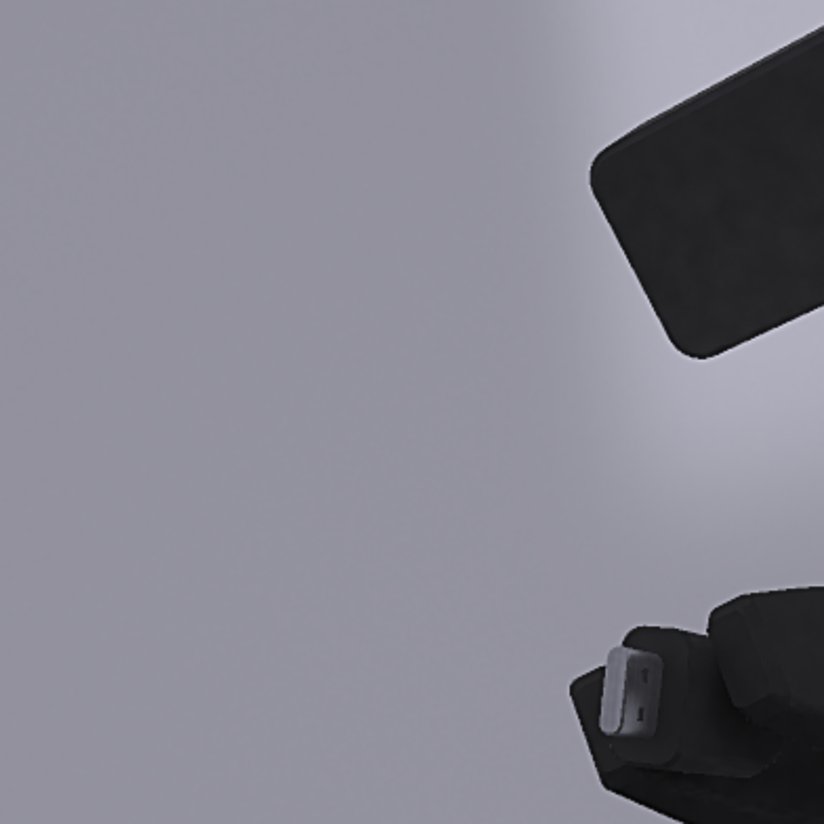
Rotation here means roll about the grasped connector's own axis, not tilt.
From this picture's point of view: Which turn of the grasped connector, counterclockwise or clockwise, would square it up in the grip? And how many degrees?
counterclockwise, 29 degrees
